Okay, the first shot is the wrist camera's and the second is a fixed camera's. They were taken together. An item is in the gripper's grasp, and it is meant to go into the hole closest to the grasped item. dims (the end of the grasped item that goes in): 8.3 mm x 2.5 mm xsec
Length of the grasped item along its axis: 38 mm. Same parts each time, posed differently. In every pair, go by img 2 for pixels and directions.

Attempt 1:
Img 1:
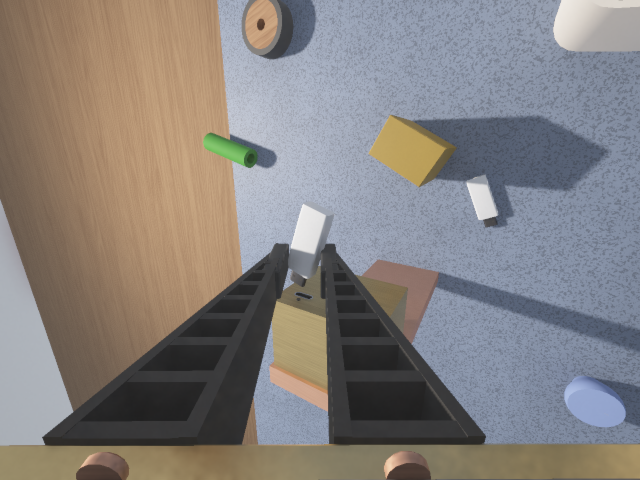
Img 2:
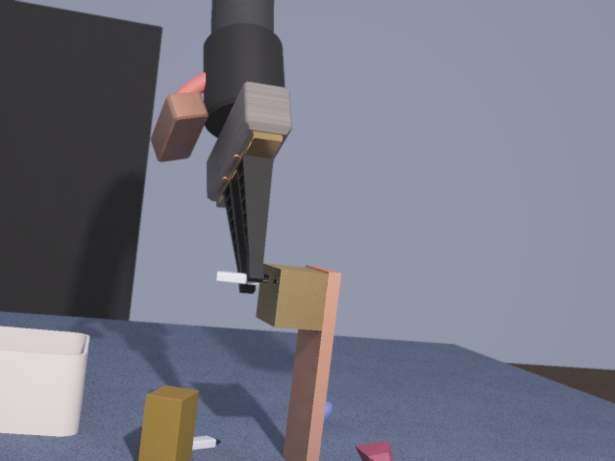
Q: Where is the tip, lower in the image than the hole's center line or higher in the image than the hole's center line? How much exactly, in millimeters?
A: 0.0 mm
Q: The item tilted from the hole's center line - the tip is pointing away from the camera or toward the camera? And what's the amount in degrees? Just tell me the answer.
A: toward, 17°
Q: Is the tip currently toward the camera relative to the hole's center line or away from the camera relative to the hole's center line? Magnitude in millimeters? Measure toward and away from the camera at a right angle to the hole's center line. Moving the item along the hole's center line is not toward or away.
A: toward, 3.4 mm
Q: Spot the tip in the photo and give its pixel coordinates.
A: (268, 280)
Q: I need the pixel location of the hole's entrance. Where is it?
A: (275, 281)
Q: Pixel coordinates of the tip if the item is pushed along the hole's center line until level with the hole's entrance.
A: (276, 281)
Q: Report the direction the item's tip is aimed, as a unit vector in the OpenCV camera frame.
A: [0.99, 0.10, 0.03]

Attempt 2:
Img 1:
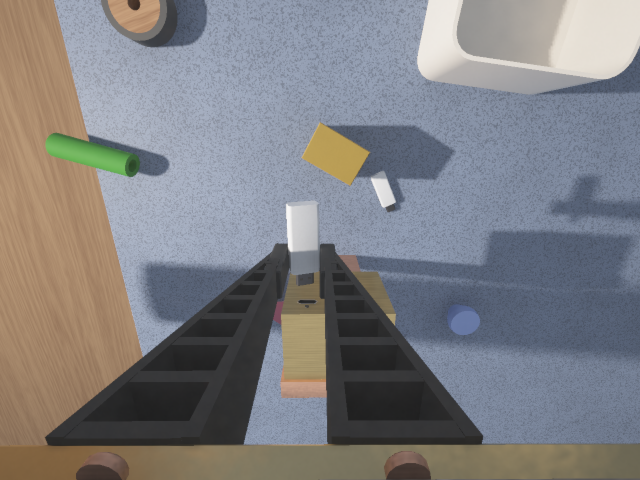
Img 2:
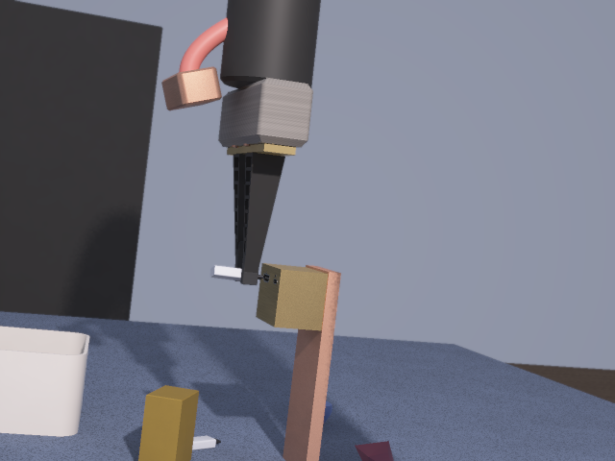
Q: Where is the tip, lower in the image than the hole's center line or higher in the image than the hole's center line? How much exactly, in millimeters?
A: higher, 2.0 mm
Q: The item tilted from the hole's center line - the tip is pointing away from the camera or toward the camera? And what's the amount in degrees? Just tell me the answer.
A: away, 1°
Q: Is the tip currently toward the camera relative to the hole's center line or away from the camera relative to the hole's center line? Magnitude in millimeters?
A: toward, 0.9 mm
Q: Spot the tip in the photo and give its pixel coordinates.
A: (262, 277)
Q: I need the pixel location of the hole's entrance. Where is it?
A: (275, 281)
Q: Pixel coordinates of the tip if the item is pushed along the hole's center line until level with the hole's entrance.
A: (275, 278)
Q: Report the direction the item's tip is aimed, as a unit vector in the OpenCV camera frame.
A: [0.93, 0.14, 0.33]

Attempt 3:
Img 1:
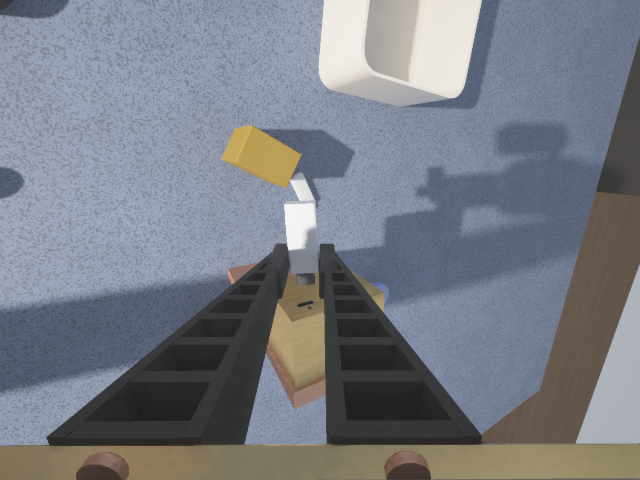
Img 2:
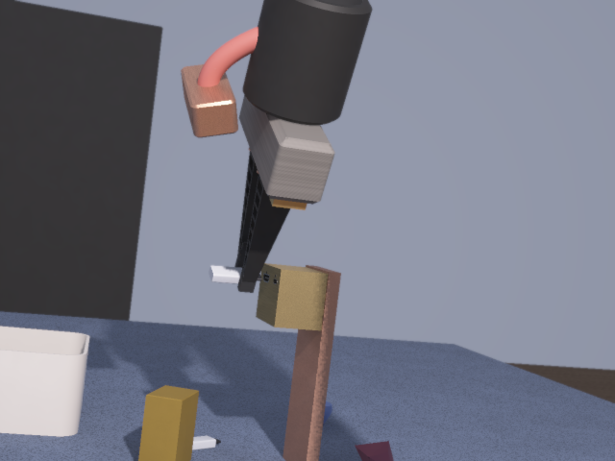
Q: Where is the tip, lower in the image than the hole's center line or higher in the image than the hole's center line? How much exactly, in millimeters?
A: higher, 2.1 mm
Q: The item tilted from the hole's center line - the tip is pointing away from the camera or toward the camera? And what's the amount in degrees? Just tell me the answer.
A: away, 2°
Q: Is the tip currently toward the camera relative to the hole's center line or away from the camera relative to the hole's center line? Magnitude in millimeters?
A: toward, 0.5 mm
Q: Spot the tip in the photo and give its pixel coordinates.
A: (260, 277)
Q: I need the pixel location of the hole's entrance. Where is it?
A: (275, 281)
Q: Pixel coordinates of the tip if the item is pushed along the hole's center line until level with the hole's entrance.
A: (275, 278)
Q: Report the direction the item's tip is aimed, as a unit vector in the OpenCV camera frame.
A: [0.93, 0.09, 0.36]

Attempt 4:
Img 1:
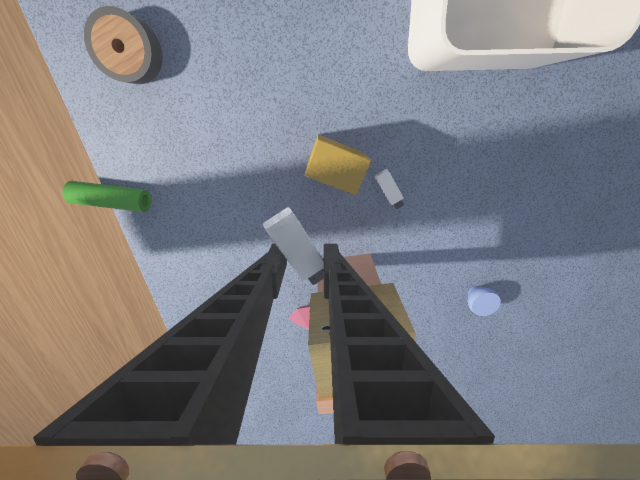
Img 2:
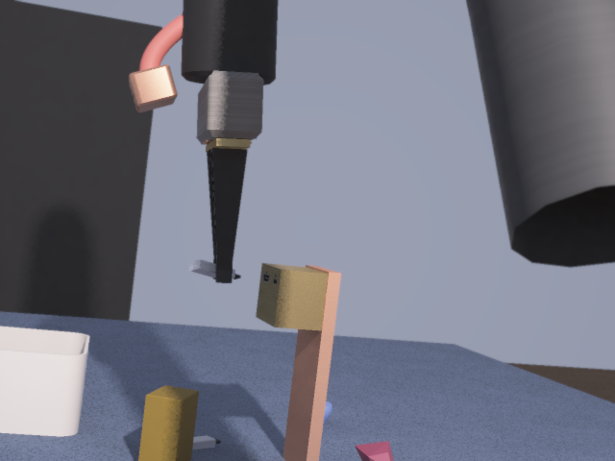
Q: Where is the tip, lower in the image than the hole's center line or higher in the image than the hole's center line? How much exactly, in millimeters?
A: higher, 0.5 mm
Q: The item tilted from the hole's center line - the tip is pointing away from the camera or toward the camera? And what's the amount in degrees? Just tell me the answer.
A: away, 19°
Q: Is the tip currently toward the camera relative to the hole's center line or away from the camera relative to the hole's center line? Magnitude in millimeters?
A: toward, 1.3 mm
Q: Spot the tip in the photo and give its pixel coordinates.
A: (237, 277)
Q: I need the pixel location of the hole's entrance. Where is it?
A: (275, 281)
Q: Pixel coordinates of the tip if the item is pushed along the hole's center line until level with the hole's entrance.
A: (275, 280)
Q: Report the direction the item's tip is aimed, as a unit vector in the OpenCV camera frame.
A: [0.75, 0.26, 0.60]

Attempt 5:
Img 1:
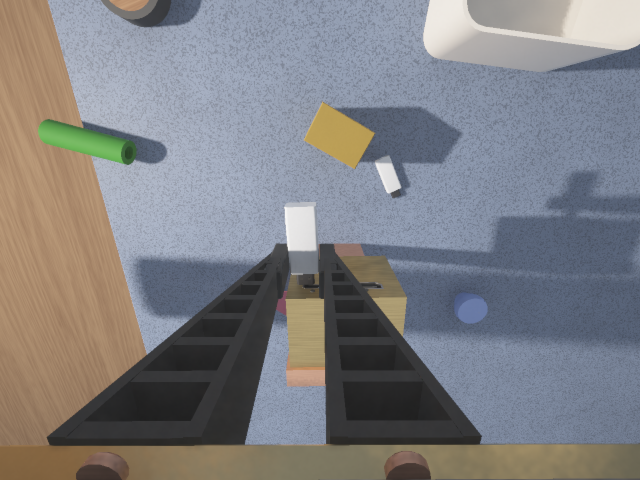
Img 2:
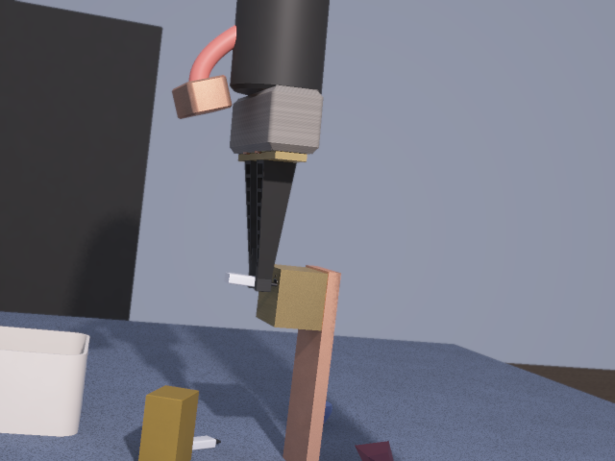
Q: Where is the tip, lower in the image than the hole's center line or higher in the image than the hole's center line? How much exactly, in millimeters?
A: lower, 2.3 mm
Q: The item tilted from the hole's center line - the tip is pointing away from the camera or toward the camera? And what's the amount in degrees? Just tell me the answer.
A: away, 2°
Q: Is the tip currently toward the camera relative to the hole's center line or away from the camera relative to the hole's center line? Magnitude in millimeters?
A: toward, 3.1 mm
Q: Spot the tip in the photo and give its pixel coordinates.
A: (275, 284)
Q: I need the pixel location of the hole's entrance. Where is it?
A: (275, 281)
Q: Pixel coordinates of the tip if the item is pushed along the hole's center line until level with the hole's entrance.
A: (276, 284)
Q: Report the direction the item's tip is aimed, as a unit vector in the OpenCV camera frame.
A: [0.92, 0.15, 0.35]

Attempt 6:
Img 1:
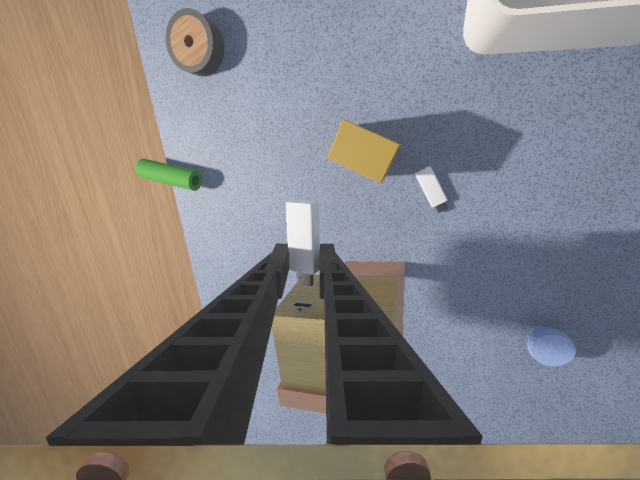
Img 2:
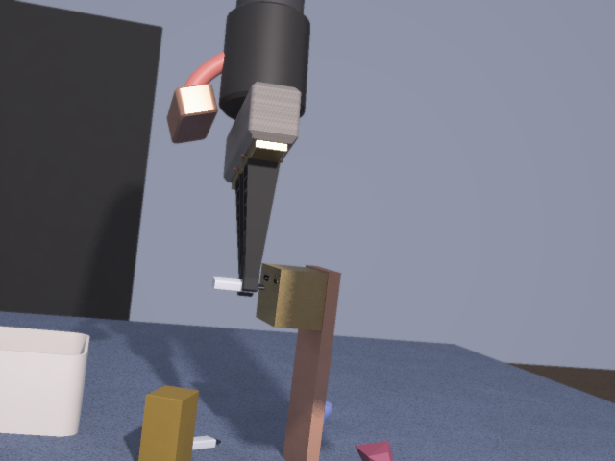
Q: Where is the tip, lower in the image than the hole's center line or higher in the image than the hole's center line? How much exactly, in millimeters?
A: lower, 5.1 mm
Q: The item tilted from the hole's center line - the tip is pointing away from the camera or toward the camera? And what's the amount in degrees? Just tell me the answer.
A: toward, 5°
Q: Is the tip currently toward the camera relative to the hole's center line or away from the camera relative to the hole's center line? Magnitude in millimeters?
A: away, 0.8 mm
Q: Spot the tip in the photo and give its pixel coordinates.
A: (264, 287)
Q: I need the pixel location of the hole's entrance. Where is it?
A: (275, 281)
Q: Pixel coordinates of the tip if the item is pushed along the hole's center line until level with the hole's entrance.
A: (274, 288)
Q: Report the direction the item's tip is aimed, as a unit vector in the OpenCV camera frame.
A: [0.96, 0.11, 0.24]
